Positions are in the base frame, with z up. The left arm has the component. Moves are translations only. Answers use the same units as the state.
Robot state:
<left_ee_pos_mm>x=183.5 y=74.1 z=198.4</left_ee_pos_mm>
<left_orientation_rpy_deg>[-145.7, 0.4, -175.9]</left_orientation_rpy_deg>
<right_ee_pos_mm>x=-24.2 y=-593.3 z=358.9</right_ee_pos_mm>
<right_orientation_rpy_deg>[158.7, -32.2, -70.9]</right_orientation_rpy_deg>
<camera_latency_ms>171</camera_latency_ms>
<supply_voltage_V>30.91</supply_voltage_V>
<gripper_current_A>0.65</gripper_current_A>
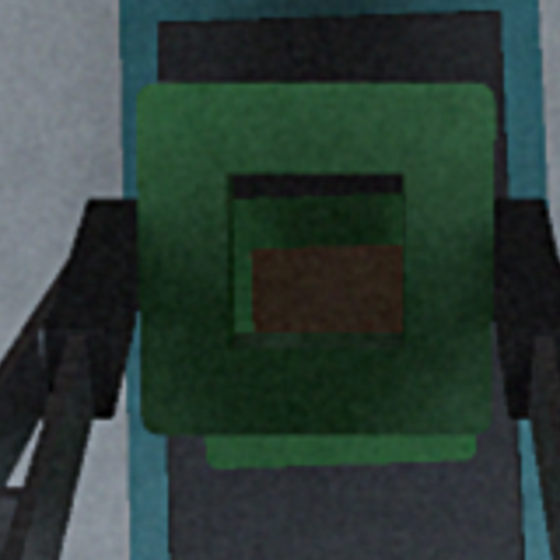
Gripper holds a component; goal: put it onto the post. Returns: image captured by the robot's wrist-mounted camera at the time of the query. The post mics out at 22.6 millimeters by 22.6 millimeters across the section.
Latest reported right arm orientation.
[158.7, -32.2, -70.9]
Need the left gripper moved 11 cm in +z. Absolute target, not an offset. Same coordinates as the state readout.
x=183.5 y=74.1 z=308.4
